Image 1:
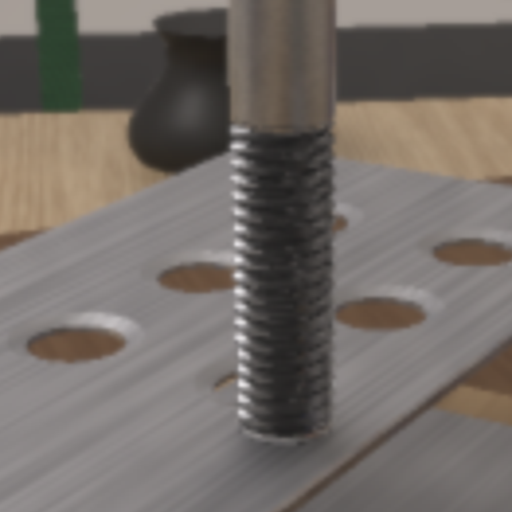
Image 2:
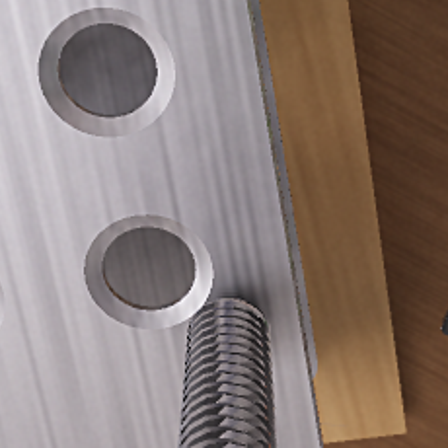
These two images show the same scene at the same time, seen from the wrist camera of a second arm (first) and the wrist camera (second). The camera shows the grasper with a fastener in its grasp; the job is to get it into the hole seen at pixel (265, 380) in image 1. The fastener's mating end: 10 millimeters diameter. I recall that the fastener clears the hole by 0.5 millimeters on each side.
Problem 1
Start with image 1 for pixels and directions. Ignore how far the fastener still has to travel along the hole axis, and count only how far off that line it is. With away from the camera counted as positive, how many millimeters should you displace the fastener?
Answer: 12 mm
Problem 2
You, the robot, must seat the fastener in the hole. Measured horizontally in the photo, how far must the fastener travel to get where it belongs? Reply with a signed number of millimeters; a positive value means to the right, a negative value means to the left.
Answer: -2 mm
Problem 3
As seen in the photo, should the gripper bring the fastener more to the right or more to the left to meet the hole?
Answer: It should bring it more to the left.
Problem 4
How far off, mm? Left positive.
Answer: -2 mm
